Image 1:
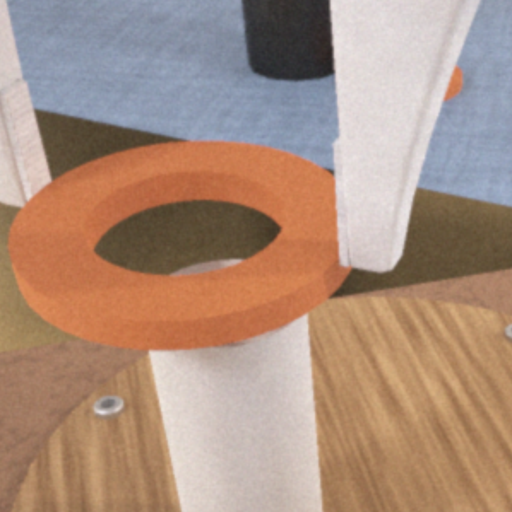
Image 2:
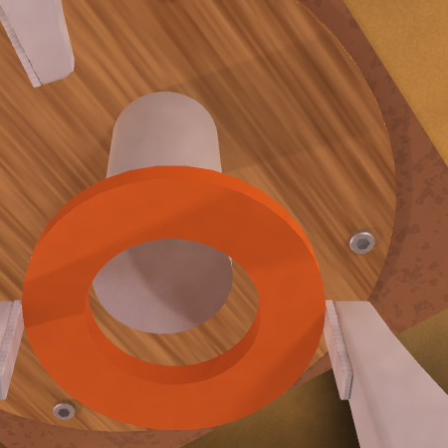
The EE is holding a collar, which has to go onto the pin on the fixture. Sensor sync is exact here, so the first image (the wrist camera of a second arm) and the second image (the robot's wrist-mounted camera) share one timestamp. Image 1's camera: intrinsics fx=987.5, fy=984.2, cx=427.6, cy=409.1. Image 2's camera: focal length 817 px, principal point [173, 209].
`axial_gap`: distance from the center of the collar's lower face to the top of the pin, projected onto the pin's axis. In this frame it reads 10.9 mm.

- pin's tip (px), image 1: [224, 301]
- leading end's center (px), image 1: [191, 248]
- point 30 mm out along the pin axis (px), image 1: [198, 115]
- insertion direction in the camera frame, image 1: [-0.01, 0.77, 0.63]
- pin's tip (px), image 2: [162, 278]
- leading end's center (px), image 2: [173, 298]
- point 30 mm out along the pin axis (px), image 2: [160, 396]
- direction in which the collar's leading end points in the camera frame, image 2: [0.03, -0.46, 0.89]
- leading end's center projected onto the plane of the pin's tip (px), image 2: [173, 260]
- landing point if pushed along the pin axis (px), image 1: [201, 311]
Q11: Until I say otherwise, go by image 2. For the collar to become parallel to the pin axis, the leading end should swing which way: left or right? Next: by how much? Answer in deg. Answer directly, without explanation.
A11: left, 1°
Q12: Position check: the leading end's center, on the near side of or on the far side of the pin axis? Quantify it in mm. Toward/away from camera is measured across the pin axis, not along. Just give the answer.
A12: near side, 3.8 mm
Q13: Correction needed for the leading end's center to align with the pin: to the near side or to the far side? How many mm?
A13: far side, 3.8 mm
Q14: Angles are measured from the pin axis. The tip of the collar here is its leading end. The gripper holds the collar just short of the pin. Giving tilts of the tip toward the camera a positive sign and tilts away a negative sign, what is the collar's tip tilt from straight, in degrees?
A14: -3°
